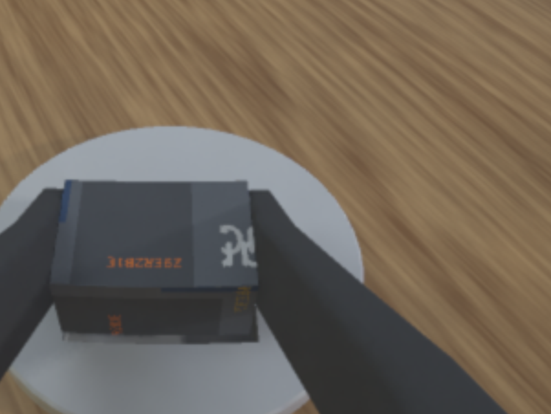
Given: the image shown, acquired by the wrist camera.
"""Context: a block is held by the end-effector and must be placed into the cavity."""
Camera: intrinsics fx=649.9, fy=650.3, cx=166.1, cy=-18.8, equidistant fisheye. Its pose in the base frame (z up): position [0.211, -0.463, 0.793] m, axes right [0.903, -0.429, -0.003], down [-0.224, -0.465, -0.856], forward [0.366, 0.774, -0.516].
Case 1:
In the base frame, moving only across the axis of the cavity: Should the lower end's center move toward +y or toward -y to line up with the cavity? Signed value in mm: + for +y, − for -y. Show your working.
Move to the right ≈ 1.3 mm, along [0.91, -0.40, 0.00]
Move further from the camera ≈ -0.1 mm, along [0.40, 0.91, 0.00]
y: 1.3 × -0.4 + -0.1 × 0.91 = -0.6 mm
Answer: -0.6

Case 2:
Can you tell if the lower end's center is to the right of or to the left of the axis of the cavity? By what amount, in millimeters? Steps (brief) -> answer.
Lower end at (156, 283), cavity at (161, 287)
Gap along the axis ≈ 2.0 mm
Pushed straight in, it lands at (156, 287)
Its miss has a component of 4.8 px to the left
Scale that way ≈ 3.85 px/mm
Offset = 4.8 / 3.85 = 1.2 mm
Answer: 1.2 mm left

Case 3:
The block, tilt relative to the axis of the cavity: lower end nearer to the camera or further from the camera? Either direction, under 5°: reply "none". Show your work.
Lower end at (156, 283)
20 mm back along its center line: (155, 238)
If it were straight, that would be at (154, 239)
The difference has a component of 0.1 px further from the camera
At about 3.34 px/mm, that's 0.1 / 3.34 = 0.0 mm
Its back end leans asin(0.0 / 20) = 0° that way
Answer: none

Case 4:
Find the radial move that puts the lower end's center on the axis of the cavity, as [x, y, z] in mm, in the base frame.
[1.1, -0.6, 0.0]

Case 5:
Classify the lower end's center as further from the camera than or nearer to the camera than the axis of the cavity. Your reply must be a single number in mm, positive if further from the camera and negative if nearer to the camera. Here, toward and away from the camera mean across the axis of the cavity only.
0.1

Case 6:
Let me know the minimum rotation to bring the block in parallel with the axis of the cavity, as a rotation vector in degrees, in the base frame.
[0, 0, 0]

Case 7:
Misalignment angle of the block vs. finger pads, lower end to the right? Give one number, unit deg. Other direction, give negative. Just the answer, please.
0

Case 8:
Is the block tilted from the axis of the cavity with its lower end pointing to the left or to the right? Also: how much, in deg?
0°
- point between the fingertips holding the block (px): (156, 230)
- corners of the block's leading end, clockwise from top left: (74, 233), (240, 235), (249, 334), (61, 332)
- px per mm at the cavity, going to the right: 3.9
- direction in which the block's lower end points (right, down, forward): [0.00, 0.86, 0.51]
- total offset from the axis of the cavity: 1.3 mm
